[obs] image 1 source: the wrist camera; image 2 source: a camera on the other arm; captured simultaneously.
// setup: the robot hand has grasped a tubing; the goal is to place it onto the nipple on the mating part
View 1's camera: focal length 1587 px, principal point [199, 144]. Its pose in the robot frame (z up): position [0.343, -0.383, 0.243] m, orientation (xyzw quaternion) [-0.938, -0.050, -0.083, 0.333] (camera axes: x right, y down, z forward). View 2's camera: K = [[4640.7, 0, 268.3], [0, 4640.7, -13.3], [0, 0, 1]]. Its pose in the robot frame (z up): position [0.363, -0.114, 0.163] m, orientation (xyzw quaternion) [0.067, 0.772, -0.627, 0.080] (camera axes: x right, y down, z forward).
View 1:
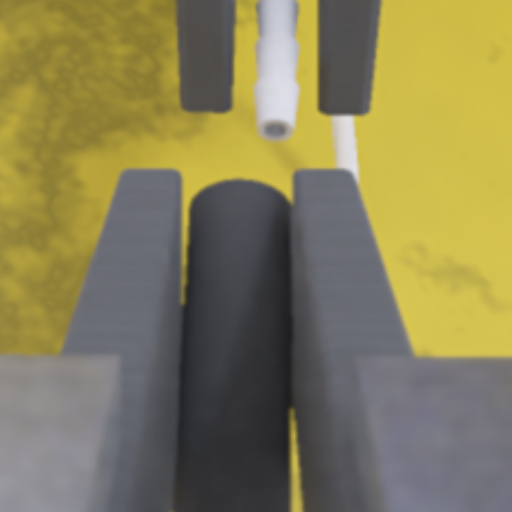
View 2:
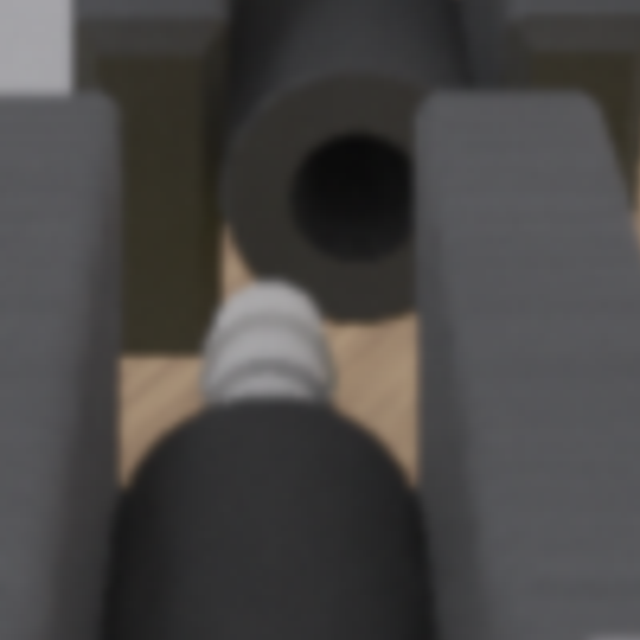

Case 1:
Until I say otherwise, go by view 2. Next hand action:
Shift the tubing 3.4 mm left and 2.2 mm down in the image. Then push it straight on.
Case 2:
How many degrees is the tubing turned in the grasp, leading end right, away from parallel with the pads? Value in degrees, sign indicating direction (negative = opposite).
-1
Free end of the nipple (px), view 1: [275, 130]
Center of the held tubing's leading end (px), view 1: [240, 209]
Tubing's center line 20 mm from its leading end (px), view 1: [235, 381]
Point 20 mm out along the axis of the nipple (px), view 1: [273, 288]
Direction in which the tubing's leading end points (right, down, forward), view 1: [0.04, -0.77, 0.63]
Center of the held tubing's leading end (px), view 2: [357, 197]
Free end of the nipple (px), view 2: [268, 334]
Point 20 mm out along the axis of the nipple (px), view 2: [268, 204]
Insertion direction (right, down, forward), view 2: [0.00, 0.19, -0.98]
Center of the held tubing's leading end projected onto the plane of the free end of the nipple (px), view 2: [363, 276]
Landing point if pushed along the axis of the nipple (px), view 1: [243, 116]
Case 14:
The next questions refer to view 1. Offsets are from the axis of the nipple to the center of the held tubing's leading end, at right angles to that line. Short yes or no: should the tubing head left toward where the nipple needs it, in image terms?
No
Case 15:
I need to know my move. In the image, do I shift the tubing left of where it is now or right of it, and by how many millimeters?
Right of it, 3.4 mm
